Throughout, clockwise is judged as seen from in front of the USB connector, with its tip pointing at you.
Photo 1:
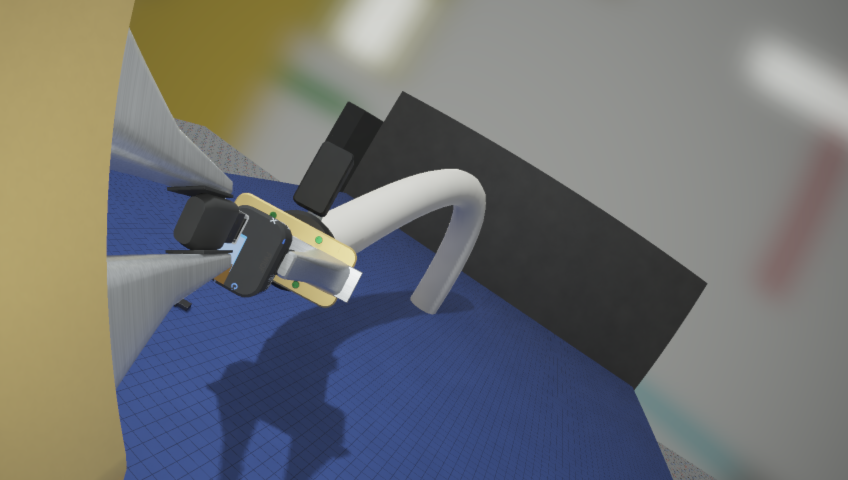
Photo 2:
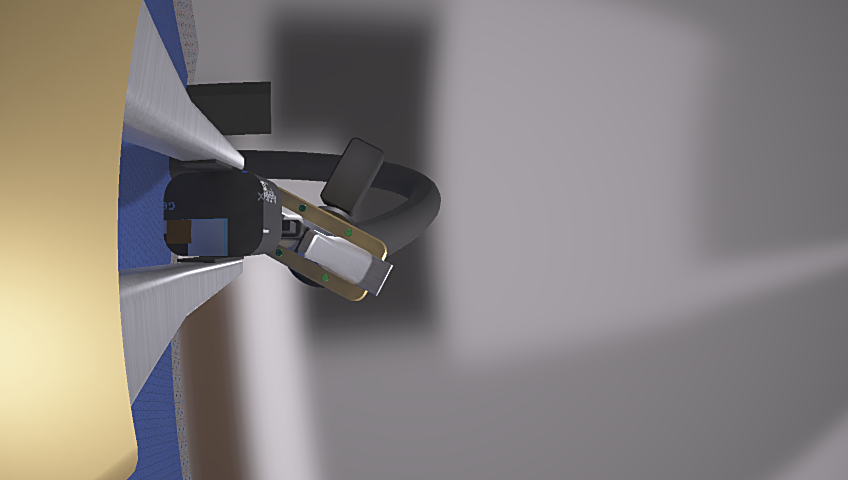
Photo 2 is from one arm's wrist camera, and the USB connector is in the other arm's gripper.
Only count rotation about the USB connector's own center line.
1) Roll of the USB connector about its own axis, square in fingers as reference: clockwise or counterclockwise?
counterclockwise

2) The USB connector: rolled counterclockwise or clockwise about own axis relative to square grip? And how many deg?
28° counterclockwise
